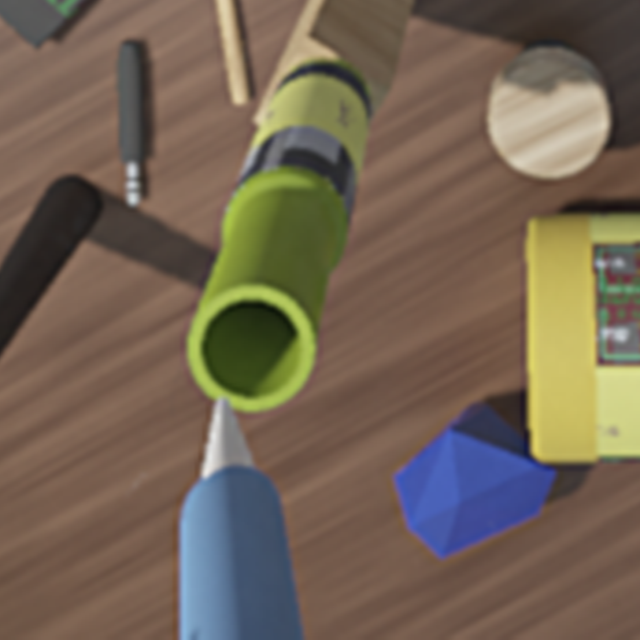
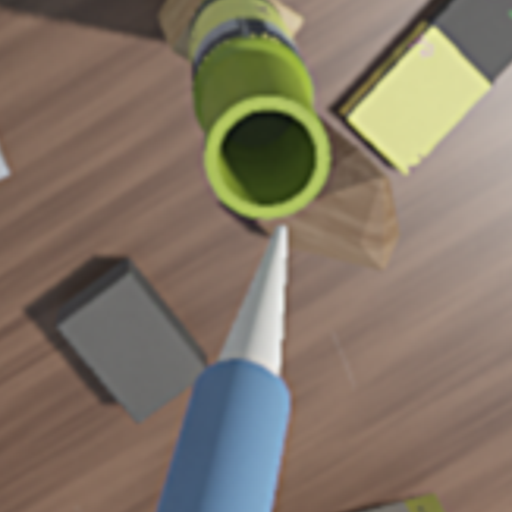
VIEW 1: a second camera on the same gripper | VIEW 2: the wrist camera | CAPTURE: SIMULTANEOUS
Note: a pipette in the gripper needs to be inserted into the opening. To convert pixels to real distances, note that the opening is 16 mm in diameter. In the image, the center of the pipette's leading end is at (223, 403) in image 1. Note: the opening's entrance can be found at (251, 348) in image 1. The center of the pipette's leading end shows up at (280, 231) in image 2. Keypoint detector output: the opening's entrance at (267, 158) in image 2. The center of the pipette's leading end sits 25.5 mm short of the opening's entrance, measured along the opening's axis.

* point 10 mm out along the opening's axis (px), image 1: (242, 379)
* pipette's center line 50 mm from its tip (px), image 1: (234, 543)
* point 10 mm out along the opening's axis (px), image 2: (271, 174)
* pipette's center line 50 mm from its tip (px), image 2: (231, 437)
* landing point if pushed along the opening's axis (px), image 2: (269, 183)
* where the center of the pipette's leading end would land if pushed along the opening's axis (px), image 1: (248, 322)

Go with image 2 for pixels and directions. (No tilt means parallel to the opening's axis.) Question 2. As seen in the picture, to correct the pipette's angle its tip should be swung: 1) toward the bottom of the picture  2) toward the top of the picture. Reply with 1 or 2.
1

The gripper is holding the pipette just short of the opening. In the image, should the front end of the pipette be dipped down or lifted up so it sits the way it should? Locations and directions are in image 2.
down

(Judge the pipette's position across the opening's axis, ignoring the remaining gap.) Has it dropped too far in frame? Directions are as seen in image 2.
Yes

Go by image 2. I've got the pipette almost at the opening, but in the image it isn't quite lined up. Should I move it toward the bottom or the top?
top

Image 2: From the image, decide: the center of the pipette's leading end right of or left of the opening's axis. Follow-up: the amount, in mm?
right, 0.3 mm

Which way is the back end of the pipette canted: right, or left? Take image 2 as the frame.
It's canted left.

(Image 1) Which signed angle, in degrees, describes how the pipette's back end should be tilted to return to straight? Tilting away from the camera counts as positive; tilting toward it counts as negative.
+13°

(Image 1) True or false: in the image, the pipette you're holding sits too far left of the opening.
True

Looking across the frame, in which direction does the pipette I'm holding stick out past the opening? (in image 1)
To the left.
